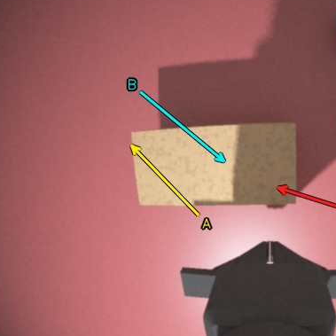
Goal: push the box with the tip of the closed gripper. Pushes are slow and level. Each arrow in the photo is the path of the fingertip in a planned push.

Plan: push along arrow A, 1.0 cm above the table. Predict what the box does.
It slides, and turns clockwise by about 30° (seen from above).
